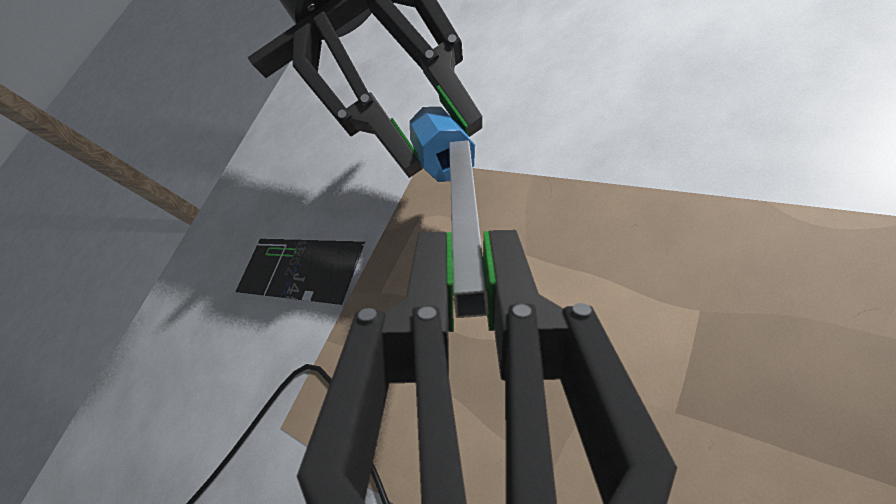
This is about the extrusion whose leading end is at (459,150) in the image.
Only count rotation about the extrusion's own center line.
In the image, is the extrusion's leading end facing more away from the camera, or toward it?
Away
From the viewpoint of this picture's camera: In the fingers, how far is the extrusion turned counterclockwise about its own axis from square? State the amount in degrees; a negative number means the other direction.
4
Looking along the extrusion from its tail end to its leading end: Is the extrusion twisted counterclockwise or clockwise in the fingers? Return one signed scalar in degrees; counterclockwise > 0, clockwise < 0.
4
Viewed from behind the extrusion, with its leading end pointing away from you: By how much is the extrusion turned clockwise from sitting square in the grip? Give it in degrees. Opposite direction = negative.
-4
